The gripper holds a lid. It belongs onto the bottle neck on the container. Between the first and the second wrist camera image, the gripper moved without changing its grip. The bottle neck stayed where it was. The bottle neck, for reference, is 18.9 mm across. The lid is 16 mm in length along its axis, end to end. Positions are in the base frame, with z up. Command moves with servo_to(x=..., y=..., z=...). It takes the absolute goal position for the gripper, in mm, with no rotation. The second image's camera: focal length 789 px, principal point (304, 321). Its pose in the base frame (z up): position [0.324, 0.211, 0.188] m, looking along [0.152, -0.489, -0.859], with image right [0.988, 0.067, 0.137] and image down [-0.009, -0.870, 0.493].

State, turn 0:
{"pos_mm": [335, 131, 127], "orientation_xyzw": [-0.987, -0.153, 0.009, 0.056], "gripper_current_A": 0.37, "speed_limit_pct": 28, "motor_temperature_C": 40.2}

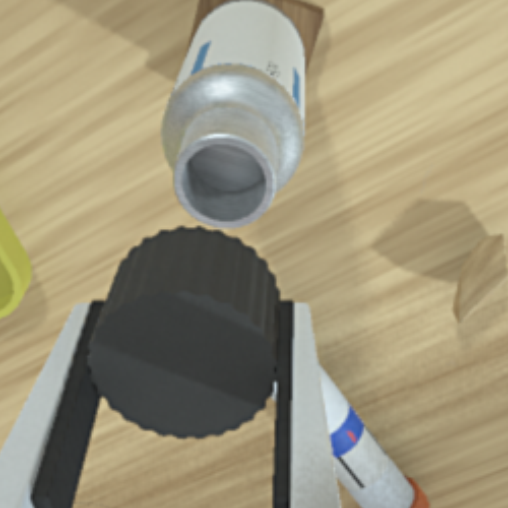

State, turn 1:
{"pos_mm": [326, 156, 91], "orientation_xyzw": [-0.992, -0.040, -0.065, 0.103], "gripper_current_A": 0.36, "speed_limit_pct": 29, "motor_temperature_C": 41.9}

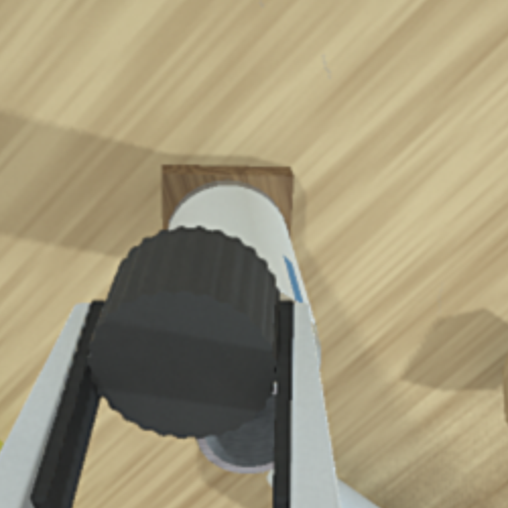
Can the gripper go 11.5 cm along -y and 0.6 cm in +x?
servo_to(x=332, y=41, z=91)
